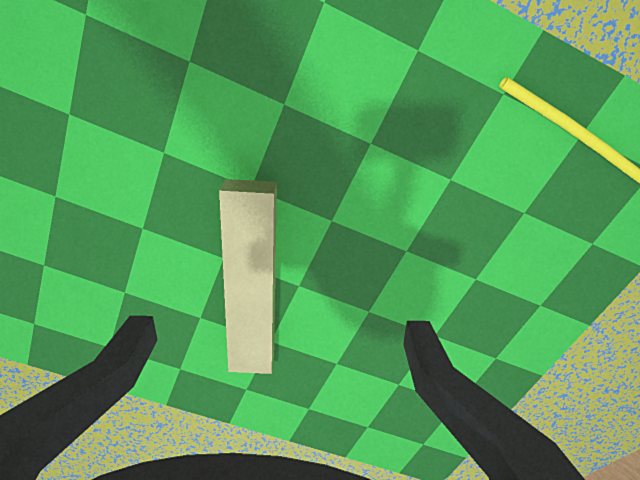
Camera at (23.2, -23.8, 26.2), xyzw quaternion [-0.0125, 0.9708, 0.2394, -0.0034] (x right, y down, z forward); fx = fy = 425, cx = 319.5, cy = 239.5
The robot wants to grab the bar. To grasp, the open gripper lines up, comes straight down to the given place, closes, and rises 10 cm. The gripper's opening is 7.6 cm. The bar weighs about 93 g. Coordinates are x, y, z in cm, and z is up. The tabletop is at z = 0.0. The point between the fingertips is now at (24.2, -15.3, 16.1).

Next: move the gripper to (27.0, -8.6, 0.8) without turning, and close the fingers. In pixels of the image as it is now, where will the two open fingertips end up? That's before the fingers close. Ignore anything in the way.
(205, 260) and (314, 262)

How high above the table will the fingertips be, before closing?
0.8 cm

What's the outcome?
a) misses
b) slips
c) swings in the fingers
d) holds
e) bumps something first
d
